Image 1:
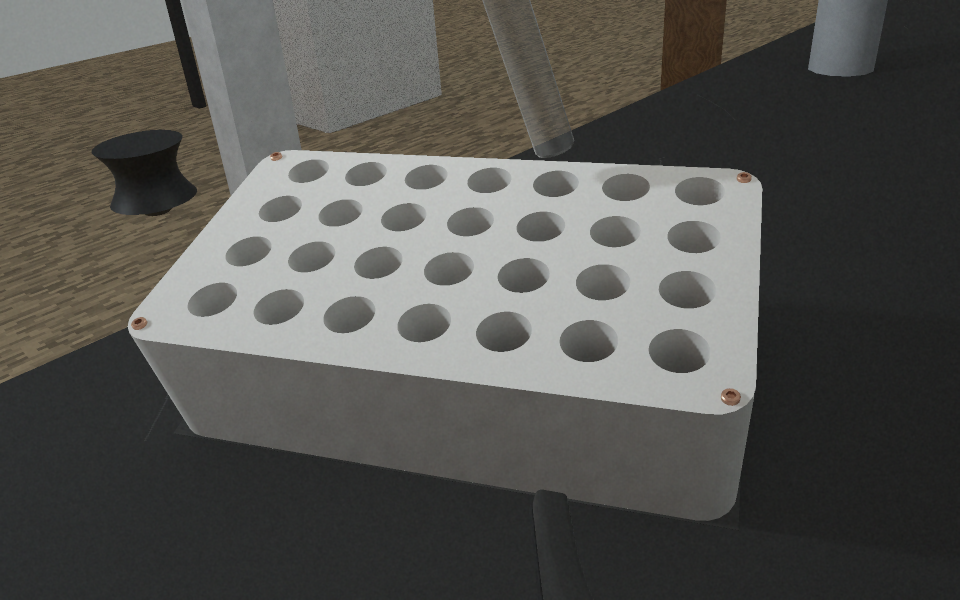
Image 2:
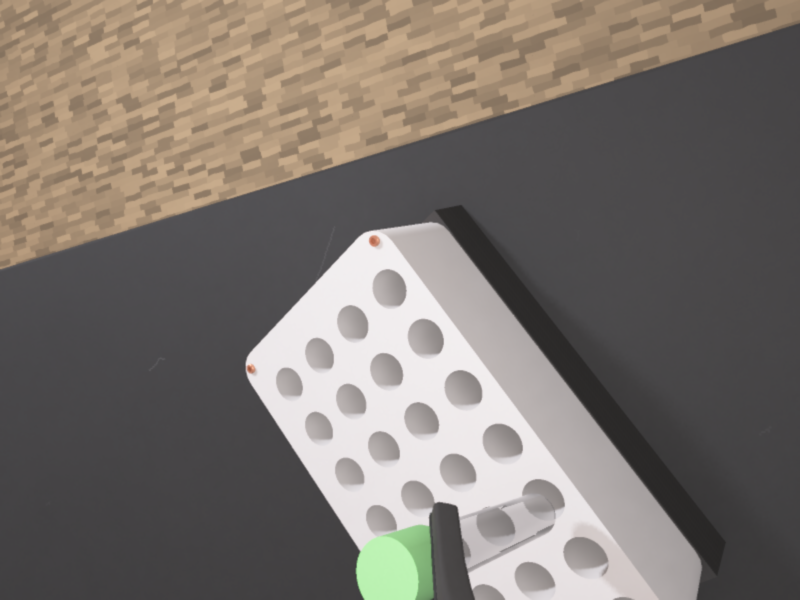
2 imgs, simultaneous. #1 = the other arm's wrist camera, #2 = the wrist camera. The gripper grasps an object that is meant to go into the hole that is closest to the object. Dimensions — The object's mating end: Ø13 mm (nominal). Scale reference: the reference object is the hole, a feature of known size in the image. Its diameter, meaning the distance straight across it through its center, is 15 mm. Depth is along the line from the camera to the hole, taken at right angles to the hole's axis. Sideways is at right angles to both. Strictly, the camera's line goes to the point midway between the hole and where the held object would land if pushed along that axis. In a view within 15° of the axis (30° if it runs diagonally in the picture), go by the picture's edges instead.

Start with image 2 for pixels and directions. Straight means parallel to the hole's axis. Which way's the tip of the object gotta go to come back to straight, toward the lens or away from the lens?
Toward
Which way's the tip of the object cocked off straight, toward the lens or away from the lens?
Away
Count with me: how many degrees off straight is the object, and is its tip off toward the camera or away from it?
14 degrees, away from the camera.
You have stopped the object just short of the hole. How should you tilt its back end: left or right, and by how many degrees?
Right, 12°
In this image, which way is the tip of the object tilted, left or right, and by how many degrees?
Right, 12 degrees
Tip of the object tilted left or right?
Right
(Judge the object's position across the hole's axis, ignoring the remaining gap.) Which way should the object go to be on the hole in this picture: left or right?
left
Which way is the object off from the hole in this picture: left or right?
right
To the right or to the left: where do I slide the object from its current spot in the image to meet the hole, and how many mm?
To the left, 1.0 mm
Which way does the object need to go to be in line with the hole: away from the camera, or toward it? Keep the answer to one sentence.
It needs to go away from the camera.
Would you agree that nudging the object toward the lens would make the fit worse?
Yes
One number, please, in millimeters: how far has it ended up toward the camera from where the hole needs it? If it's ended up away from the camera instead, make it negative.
+2.0 mm
